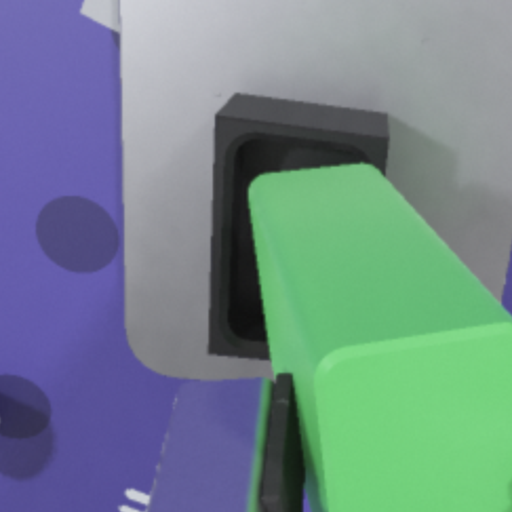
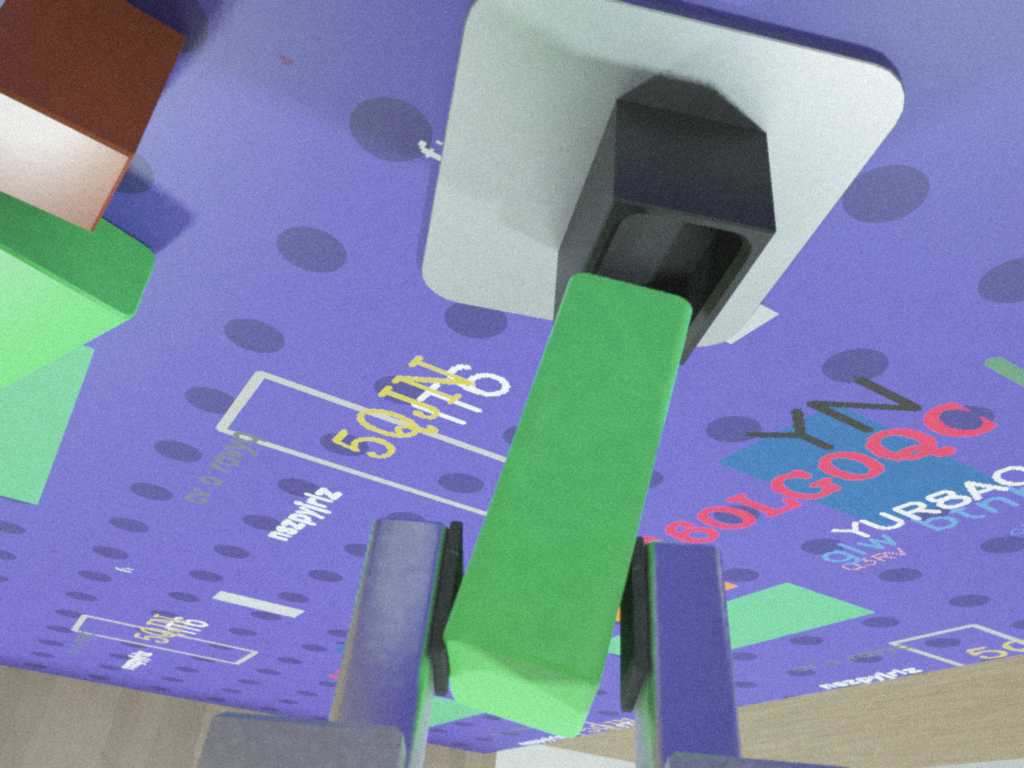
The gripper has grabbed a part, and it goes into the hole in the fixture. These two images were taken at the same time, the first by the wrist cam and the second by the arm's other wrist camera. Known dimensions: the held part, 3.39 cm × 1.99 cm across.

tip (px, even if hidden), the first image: [324, 276]
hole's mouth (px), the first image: [293, 252]
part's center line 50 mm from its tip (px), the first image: [405, 440]
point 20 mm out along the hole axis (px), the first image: [282, 295]
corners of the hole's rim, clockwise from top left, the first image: [233, 137], [368, 155], [346, 353], [225, 341]
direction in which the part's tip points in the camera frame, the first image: [-0.28, -0.45, 0.85]
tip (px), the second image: [619, 345]
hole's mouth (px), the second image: [652, 293]
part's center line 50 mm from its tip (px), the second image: [538, 618]
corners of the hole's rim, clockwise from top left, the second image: [626, 215], [750, 241], [674, 356], [570, 336]
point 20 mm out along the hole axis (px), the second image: [652, 388]
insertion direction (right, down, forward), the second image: [0.08, -0.85, 0.52]
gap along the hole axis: 12.0 mm
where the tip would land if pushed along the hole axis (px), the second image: [620, 290]
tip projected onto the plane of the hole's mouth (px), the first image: [328, 251]
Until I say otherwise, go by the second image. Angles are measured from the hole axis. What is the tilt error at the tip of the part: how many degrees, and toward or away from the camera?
3° away from the camera
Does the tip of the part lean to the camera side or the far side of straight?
It leans to the far side, by 3°.
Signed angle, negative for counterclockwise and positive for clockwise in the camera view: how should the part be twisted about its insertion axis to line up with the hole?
10°
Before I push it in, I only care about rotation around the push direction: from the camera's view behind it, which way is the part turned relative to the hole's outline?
Counterclockwise
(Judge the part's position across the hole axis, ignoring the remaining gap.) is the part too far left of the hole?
yes
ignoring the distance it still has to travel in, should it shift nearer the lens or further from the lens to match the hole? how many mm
further from the lens, 1.0 mm
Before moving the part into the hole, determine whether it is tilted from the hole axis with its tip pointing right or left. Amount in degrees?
right, 12°
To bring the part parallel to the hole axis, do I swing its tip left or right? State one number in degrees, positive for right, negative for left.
-12
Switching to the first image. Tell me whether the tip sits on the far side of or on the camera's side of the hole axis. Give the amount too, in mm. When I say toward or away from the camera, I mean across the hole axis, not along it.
camera's side, 1.5 mm
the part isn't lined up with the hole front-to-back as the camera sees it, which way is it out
forward, toward the camera
